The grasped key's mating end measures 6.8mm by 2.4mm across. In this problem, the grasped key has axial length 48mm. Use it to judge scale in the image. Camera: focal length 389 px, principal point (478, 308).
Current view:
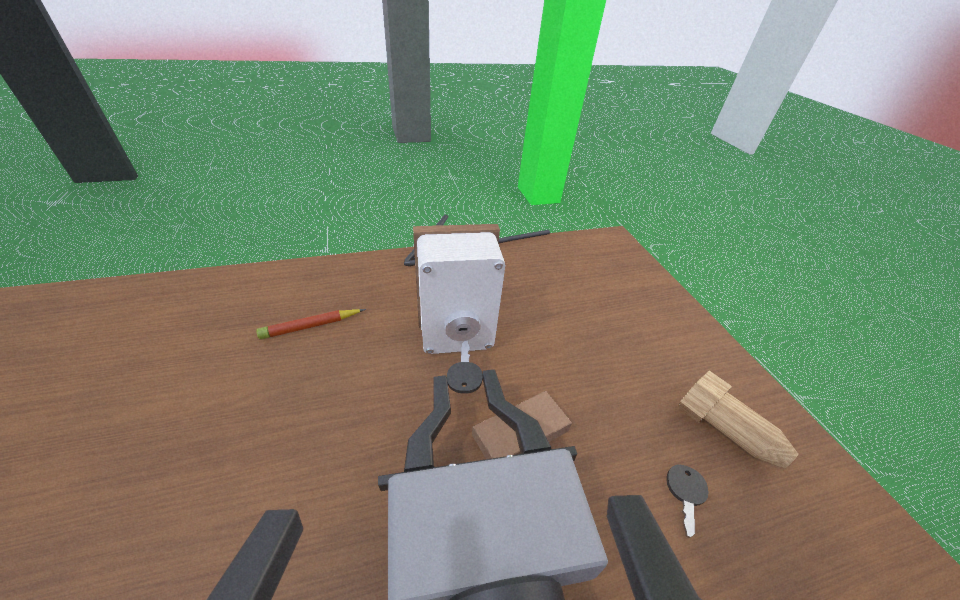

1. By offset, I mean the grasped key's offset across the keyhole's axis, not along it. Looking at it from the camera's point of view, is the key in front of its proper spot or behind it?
behind
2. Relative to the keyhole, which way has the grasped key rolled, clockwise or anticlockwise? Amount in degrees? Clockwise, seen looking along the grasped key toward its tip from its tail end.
Hard to tell from this view: somewhere between 29° clockwise and 12° anticlockwise. A closer look or another angle would help.
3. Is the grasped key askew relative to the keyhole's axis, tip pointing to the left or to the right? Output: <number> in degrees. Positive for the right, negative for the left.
10
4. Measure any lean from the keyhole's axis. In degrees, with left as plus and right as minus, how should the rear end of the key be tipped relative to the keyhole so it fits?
-10°
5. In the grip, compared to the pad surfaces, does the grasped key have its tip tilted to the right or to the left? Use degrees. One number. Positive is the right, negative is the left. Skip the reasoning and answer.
10
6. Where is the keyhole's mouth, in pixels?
(462, 329)
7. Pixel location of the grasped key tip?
(466, 341)
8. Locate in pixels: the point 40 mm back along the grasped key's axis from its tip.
(464, 382)
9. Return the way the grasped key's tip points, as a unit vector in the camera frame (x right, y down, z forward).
[0.01, -0.68, 0.73]
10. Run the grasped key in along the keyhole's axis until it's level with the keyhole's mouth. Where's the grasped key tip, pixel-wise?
(464, 334)
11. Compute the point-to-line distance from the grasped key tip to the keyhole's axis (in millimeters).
6.2 mm
